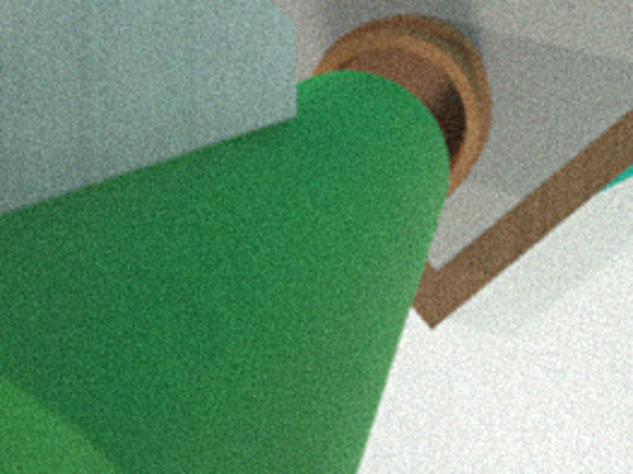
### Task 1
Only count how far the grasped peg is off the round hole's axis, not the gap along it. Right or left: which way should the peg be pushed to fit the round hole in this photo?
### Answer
It should be pushed to the right.
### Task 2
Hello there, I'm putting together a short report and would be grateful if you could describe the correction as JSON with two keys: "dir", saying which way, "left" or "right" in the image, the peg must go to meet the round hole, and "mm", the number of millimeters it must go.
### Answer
{"dir": "right", "mm": 1}
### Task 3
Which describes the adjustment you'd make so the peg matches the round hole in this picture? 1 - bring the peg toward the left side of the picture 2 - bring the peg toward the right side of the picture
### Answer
2
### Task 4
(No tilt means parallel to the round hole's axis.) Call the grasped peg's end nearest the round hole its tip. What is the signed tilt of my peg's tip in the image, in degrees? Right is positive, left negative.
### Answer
2.3°
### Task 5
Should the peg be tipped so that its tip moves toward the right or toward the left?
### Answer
Its tip should move toward the left.
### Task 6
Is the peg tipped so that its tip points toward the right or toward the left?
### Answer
Its tip points toward the right.
